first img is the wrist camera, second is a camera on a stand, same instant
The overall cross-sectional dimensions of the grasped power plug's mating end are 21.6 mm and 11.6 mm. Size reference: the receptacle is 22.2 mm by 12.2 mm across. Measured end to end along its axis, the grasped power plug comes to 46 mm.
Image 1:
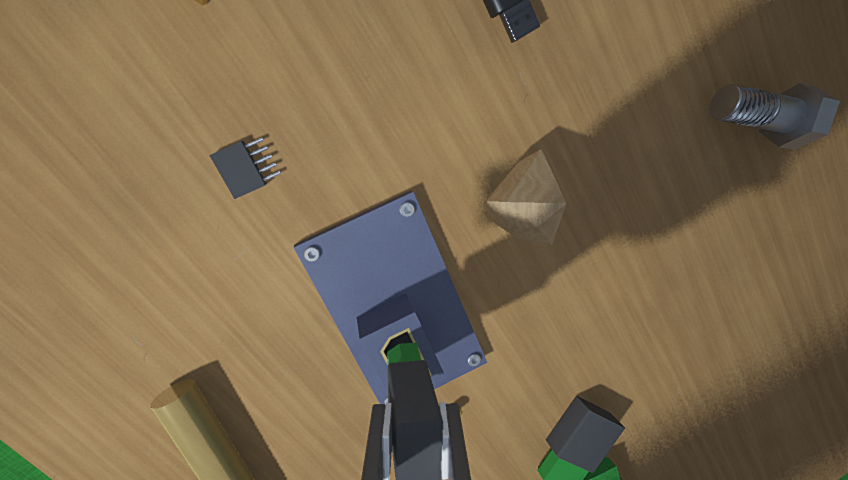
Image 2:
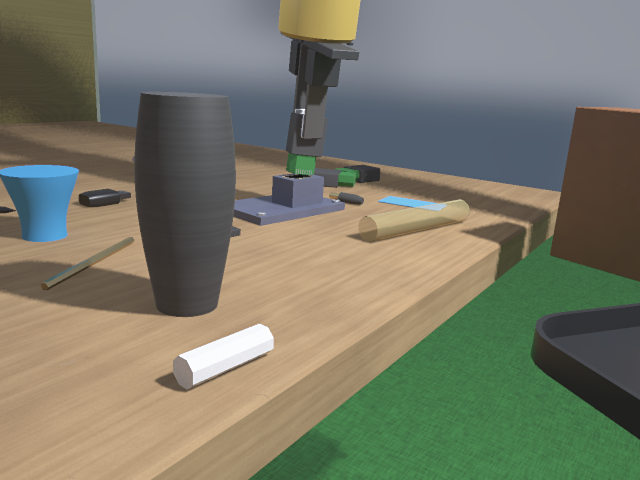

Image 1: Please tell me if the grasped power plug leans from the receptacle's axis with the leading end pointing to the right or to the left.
right

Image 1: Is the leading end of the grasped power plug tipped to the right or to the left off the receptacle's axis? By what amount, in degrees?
right, 4°

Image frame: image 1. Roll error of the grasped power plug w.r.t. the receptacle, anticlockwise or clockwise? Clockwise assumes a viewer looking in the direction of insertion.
clockwise

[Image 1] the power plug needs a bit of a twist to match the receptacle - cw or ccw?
ccw

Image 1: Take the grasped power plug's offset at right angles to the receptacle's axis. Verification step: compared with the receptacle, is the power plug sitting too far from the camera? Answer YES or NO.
YES

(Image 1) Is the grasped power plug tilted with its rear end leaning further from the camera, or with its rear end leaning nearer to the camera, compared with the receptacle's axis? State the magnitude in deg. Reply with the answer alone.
further, 5°

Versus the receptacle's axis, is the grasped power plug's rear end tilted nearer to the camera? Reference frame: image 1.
no

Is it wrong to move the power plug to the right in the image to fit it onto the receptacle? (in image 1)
No

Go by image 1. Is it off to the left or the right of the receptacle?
left
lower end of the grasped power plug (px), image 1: [402, 366]
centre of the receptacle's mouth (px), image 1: [404, 359]
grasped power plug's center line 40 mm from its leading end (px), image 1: [416, 442]
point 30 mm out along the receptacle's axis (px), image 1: [418, 403]
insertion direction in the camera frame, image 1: [-0.20, -0.25, 0.95]
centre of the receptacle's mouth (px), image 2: [298, 176]
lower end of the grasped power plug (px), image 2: [300, 173]
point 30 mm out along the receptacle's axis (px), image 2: [300, 138]
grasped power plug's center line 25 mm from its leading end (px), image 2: [305, 141]
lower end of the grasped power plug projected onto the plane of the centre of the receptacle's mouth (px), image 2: [300, 176]
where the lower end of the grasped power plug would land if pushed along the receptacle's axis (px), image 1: [400, 362]

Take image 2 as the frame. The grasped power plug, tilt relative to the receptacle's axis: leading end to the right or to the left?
left

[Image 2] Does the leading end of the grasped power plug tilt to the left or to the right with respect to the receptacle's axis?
left
